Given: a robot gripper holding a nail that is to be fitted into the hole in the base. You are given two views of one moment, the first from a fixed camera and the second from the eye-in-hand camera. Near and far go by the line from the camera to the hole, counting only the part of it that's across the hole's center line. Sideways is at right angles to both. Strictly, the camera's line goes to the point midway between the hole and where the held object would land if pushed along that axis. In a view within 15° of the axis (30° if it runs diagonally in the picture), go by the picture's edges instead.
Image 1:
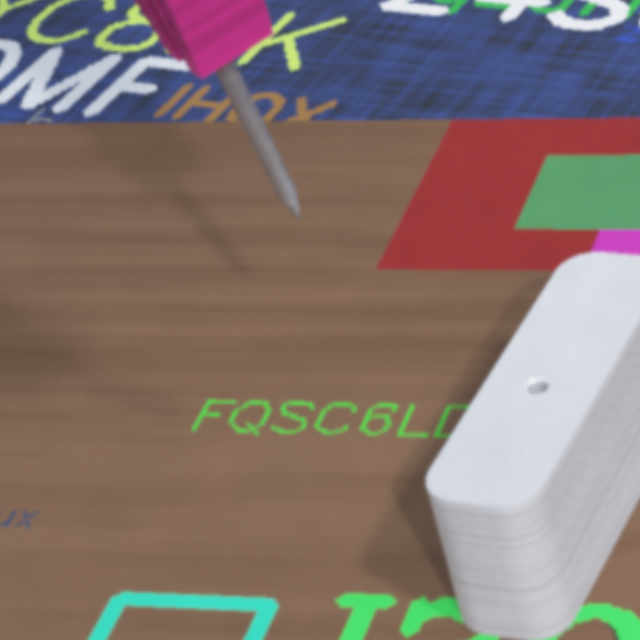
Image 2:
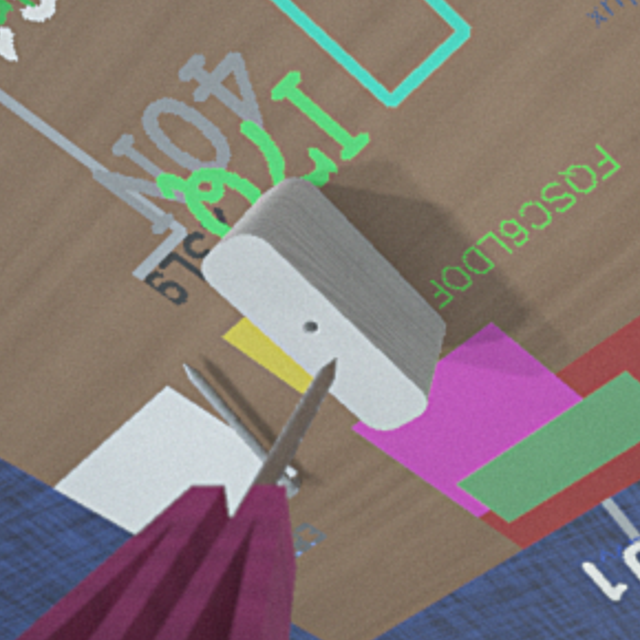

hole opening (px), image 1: x=537, y=385
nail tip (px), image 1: x=298, y=218
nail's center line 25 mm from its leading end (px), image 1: x=235, y=88
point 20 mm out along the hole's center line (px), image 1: x=514, y=283
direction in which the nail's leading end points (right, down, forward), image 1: [0.27, 0.70, 0.66]
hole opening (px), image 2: x=311, y=328
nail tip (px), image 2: x=335, y=358
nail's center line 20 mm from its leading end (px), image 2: x=287, y=443
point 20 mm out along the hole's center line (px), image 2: x=275, y=393
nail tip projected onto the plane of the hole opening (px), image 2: x=386, y=246
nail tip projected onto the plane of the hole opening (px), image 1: x=348, y=394
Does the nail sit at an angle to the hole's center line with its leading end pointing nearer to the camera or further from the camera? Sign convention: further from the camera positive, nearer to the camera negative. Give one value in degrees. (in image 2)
8
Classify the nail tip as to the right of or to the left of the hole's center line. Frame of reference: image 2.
right
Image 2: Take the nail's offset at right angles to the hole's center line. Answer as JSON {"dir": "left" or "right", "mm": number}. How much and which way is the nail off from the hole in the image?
{"dir": "right", "mm": 7.1}
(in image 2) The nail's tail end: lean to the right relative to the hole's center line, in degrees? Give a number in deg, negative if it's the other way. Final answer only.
-4
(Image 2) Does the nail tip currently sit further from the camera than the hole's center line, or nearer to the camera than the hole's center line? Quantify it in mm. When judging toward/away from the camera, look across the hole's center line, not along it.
nearer, 30.4 mm
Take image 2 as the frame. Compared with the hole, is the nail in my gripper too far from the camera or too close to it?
It's too close to the camera.
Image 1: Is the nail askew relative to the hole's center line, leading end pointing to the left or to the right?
right
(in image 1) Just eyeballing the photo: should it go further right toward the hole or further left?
It should go further right.
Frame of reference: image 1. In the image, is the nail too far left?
Yes
